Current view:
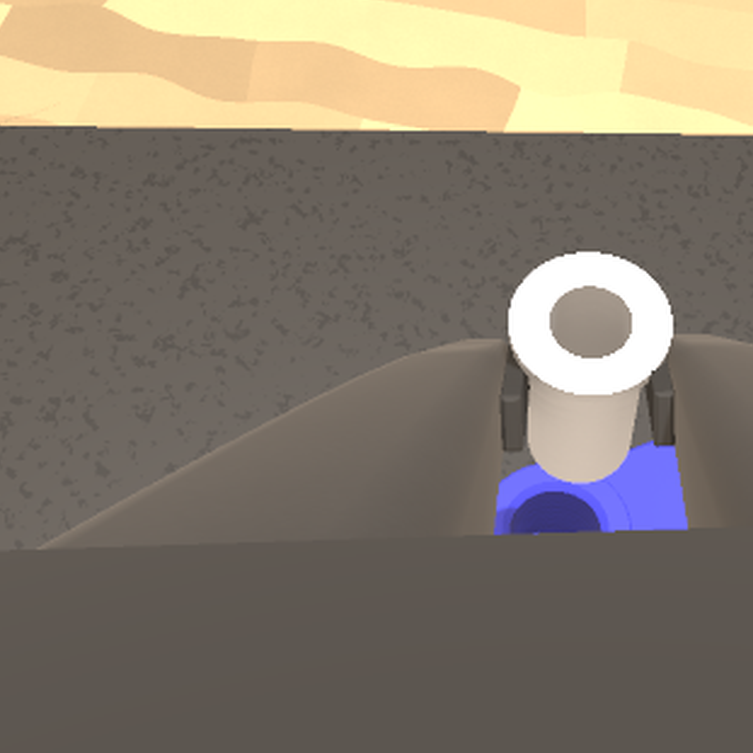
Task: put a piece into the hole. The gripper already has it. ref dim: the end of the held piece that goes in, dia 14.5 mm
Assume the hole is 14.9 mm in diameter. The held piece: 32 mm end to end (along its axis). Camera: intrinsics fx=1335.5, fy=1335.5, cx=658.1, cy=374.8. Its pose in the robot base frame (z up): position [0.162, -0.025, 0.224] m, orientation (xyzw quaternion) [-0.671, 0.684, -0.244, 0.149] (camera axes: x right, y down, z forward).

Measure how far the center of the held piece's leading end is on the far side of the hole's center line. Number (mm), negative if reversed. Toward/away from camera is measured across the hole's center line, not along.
-1.0

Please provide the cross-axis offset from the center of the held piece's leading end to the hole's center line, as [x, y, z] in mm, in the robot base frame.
[1.2, 1.4, 0.0]

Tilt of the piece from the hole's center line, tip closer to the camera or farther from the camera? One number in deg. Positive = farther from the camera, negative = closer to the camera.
5

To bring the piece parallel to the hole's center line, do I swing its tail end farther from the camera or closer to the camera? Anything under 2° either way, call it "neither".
Farther

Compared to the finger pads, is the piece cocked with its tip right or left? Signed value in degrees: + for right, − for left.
-3

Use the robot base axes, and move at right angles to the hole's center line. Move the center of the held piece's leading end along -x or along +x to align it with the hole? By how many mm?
1.2 mm +x

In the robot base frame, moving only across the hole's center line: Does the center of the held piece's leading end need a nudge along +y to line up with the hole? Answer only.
Yes

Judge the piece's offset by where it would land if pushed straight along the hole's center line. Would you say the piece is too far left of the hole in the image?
No

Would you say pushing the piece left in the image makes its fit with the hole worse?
No
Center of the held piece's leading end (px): (579, 435)
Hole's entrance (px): (555, 528)
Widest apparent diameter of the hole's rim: 92 px
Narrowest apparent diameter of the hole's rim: 83 px
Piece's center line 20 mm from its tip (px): (586, 368)
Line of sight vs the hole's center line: 26°
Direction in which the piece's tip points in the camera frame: [-0.09, 0.46, 0.88]
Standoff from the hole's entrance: 32.4 mm
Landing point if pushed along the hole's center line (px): (564, 535)
